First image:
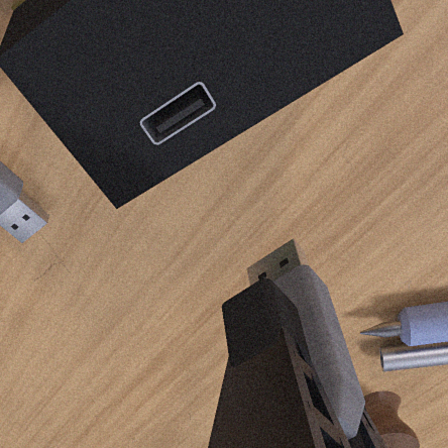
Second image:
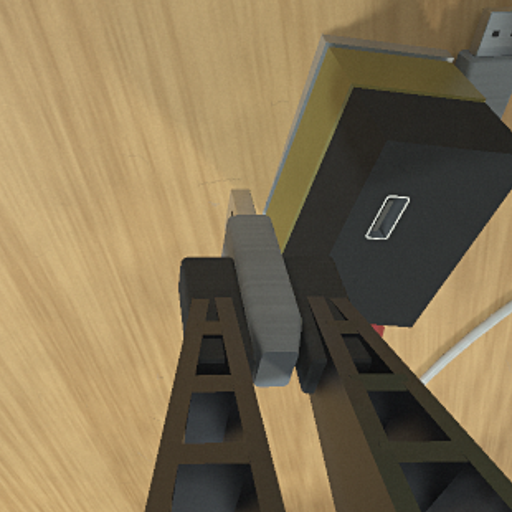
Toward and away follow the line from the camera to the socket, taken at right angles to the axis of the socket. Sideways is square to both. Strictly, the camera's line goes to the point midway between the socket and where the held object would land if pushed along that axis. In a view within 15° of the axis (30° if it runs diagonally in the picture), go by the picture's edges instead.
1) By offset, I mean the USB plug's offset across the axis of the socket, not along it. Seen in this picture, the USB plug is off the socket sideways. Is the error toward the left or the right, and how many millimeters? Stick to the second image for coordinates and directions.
Toward the left, 31.7 mm
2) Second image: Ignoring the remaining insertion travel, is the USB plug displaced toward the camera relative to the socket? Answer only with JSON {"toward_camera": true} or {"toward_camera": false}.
{"toward_camera": true}
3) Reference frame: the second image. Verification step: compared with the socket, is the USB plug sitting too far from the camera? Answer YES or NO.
NO
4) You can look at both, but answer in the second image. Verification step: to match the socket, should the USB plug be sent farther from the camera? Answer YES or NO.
YES
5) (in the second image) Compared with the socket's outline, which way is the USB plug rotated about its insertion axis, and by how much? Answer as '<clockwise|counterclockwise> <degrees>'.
counterclockwise 7.0
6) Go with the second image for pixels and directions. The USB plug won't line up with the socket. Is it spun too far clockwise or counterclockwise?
It's spun 7.0° too far counterclockwise.
